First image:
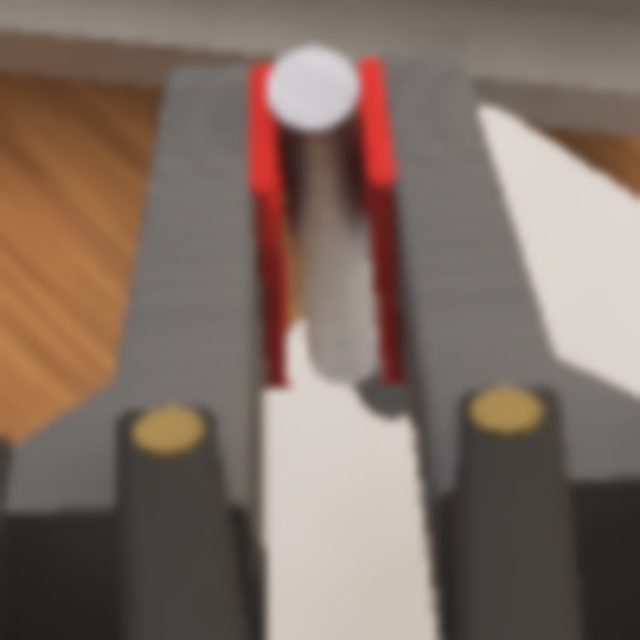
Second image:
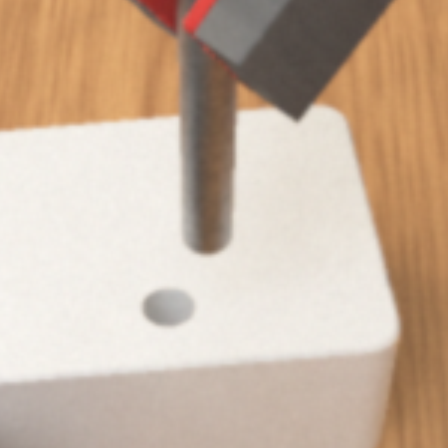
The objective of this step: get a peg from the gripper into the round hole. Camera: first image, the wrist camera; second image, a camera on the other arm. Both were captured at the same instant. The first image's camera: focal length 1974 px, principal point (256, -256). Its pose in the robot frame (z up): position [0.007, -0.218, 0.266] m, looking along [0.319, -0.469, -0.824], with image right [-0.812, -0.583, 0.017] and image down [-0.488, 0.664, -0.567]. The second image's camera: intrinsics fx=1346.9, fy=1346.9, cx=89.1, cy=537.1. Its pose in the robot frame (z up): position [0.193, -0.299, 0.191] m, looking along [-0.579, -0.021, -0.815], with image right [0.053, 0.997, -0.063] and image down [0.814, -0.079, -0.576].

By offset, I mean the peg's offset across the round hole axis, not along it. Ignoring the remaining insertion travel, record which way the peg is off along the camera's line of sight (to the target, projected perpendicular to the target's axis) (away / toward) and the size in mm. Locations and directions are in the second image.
Toward, 3.6 mm

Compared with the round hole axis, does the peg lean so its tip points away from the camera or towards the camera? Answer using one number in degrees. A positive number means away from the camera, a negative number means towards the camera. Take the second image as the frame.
8

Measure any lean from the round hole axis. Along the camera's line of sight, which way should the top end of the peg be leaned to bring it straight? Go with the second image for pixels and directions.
Away from the camera

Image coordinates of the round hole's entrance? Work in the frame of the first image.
(390, 381)

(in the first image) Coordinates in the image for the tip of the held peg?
(343, 351)

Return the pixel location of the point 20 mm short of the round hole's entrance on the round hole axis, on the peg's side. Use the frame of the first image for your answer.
(404, 327)

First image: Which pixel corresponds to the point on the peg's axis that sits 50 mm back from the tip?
(317, 132)

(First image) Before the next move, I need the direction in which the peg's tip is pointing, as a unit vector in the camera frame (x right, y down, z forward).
[0.08, 0.64, 0.77]

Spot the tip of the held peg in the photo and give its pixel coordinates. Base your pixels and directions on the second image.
(207, 234)

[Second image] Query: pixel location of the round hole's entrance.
(168, 307)

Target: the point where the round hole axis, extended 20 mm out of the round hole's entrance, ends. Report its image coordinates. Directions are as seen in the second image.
(166, 215)

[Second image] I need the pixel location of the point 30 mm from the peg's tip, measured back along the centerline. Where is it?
(208, 86)

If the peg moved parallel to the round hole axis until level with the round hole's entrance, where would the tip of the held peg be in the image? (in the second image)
(206, 322)

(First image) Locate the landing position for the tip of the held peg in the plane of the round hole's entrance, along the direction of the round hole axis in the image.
(334, 401)
